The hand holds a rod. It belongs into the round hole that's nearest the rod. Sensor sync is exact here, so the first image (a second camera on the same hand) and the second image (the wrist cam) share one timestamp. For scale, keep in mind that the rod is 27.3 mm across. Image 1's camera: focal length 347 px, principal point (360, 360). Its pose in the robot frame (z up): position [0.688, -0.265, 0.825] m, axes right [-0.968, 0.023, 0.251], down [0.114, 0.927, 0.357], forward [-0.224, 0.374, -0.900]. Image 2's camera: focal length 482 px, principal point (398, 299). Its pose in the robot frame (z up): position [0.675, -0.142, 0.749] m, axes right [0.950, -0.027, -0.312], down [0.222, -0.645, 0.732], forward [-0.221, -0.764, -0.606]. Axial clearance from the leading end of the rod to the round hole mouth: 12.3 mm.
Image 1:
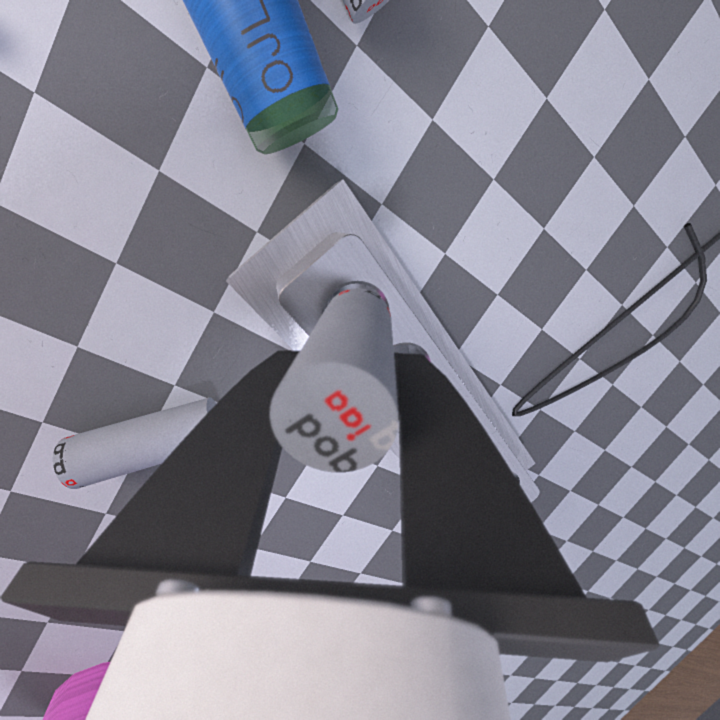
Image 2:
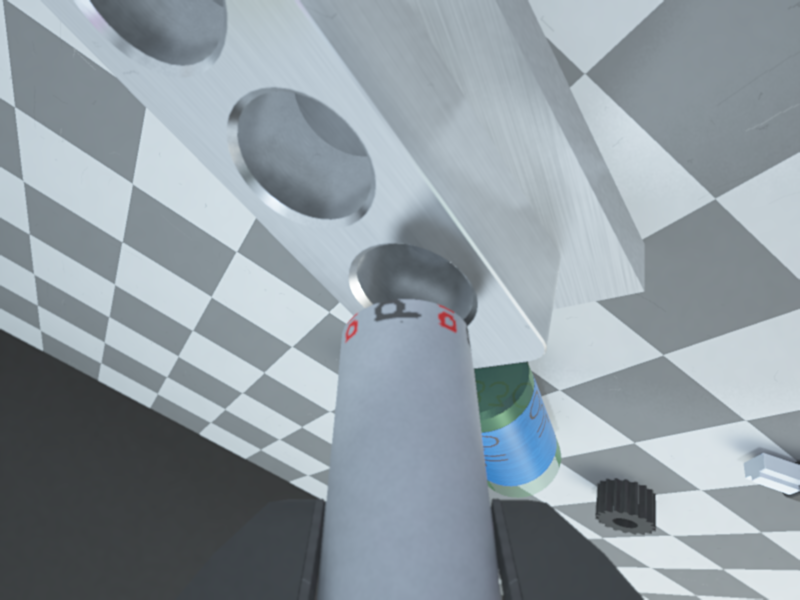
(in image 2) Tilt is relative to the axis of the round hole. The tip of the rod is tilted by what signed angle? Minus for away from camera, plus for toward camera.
-5°

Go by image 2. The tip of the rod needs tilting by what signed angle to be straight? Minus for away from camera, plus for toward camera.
+5°

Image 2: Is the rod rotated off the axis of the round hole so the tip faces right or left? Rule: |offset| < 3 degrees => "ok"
Left

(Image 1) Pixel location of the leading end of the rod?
(357, 321)

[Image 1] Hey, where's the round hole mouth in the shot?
(356, 316)

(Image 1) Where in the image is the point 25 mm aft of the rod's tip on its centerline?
(352, 343)

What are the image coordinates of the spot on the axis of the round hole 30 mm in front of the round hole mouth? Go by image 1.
(376, 336)

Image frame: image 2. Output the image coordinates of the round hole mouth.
(411, 294)

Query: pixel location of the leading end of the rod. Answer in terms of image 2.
(405, 341)

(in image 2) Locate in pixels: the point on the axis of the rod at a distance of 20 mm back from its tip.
(406, 427)

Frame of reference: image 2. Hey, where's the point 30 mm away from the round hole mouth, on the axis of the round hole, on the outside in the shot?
(365, 407)

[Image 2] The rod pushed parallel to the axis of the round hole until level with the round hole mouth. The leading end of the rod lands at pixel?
(421, 299)

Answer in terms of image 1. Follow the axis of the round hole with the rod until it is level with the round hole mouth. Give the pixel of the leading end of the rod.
(350, 314)

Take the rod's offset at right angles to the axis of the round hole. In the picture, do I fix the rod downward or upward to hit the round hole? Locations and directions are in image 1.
Fix it downward in the picture.

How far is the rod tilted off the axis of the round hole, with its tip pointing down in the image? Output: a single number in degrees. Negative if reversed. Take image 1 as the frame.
-1

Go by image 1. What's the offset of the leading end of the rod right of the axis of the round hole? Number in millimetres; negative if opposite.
-2.5

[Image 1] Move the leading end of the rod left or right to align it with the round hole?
Right
